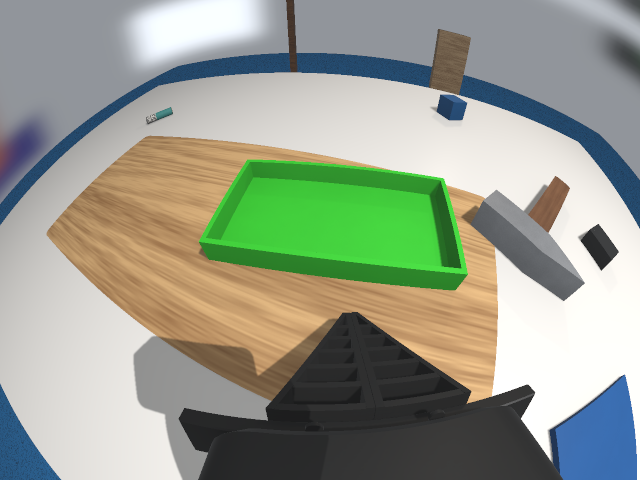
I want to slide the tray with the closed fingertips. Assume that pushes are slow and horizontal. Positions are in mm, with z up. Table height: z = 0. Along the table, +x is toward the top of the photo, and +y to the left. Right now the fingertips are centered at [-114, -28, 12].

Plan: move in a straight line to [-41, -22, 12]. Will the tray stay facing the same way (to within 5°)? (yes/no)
yes
